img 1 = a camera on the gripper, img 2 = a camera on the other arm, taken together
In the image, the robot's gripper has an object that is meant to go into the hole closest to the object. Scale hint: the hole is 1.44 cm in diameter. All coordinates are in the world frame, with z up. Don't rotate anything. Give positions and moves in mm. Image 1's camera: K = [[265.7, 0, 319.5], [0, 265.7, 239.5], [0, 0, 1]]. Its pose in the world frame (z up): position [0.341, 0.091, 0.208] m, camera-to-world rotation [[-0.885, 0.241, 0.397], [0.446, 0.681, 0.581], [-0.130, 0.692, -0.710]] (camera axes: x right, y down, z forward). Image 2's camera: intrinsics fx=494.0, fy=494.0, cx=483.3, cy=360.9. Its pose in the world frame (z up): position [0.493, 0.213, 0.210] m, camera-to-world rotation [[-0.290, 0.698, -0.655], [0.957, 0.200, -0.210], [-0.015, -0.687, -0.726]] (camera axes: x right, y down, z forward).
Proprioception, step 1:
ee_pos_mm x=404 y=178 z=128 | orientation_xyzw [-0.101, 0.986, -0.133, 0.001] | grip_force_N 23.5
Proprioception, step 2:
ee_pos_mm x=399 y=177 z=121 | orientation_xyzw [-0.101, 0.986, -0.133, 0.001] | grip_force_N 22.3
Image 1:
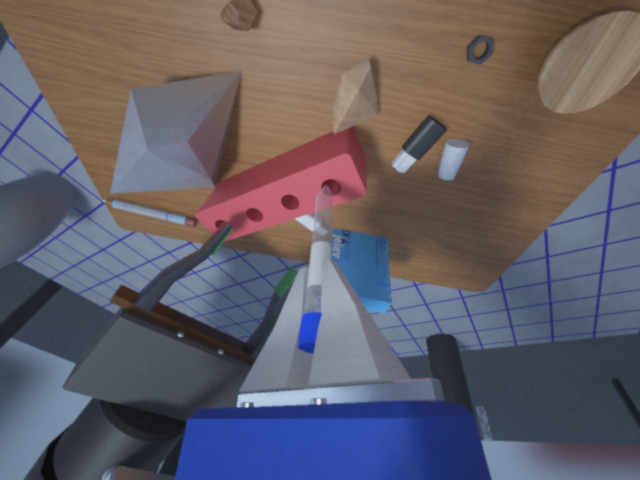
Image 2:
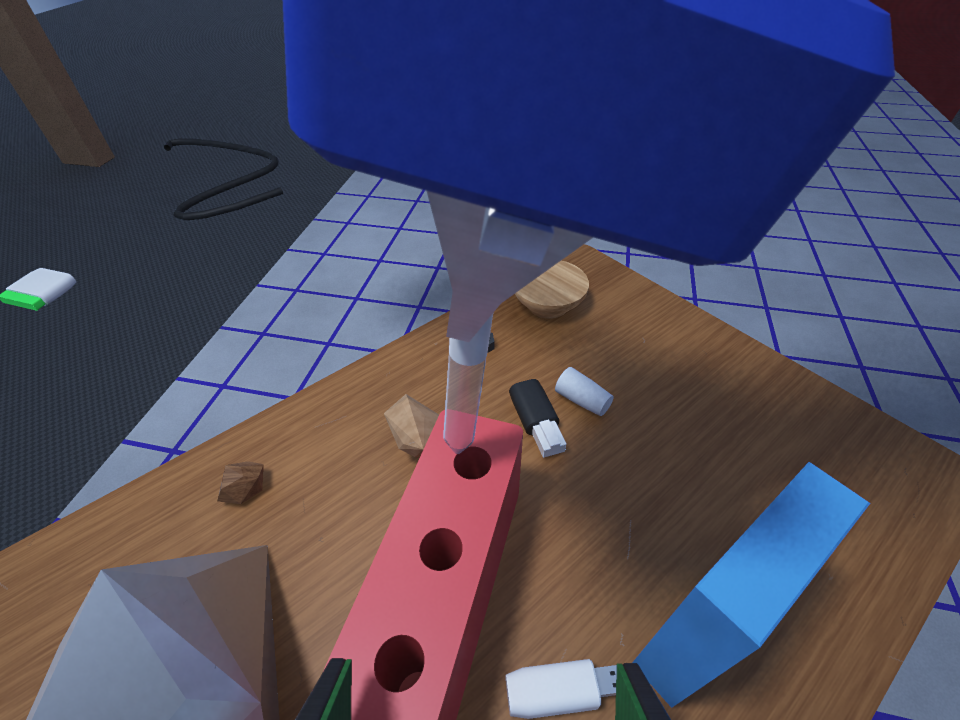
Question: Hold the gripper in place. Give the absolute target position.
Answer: x=399 y=177 z=121
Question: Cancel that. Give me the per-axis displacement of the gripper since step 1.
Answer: x=-5 y=-1 z=-7
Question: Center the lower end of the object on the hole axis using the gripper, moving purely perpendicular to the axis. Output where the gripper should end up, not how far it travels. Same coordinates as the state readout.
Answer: x=398 y=182 z=121
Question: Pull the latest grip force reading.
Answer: 22.3 N
